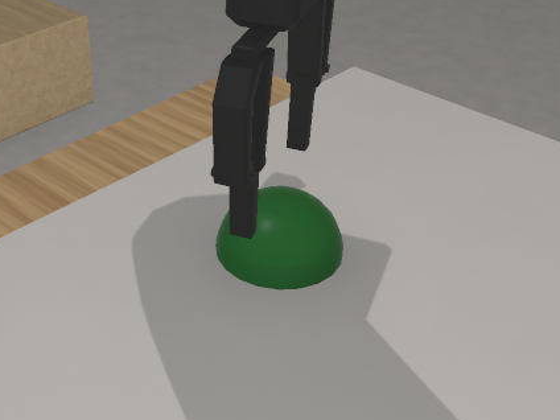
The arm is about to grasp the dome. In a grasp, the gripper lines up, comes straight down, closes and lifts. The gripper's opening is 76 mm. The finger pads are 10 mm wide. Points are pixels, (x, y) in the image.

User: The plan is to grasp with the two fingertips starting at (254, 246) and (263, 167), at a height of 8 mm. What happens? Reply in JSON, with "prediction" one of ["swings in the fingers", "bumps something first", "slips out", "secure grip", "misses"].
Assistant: {"prediction": "bumps something first"}
